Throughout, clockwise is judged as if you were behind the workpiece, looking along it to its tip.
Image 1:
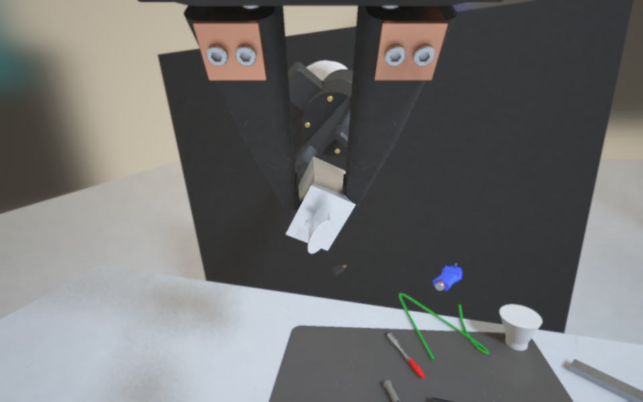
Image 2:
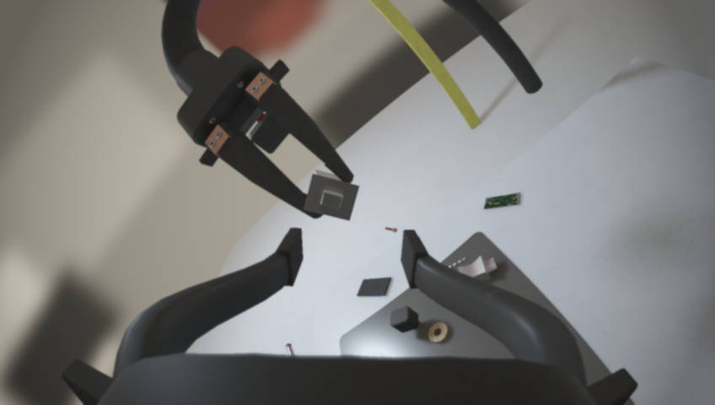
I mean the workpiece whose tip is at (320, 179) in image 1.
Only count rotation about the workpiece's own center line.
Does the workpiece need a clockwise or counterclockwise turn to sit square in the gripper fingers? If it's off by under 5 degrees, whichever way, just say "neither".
Counterclockwise

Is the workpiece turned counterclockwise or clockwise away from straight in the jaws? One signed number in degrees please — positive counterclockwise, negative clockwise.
-25.7

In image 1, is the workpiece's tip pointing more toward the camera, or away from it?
Away
